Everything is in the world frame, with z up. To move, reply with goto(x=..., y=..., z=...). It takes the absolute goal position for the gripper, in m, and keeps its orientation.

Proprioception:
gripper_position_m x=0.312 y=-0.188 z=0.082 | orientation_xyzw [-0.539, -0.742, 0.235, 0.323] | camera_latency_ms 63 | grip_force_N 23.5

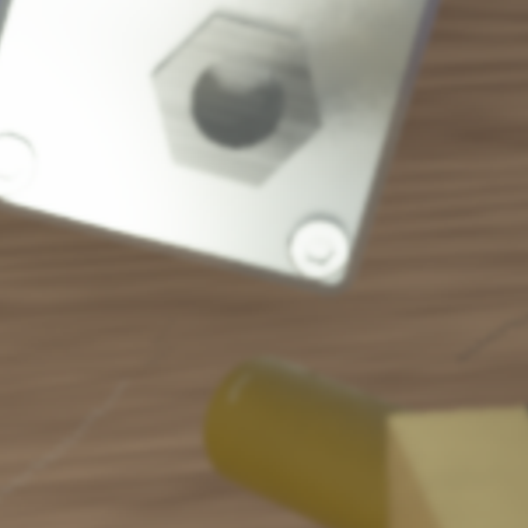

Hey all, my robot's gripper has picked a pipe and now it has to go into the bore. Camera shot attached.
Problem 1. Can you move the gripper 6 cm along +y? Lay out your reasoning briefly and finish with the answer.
Now at x=0.312 y=-0.188 z=0.082
Move by x=0.000 y=0.060 z=0.000
x: 0.312 + 0.000 = 0.312
y: -0.188 + 0.060 = -0.128
z: 0.082 + 0.000 = 0.082
=> goto(x=0.312, y=-0.128, z=0.082)

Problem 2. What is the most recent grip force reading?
23.5 N
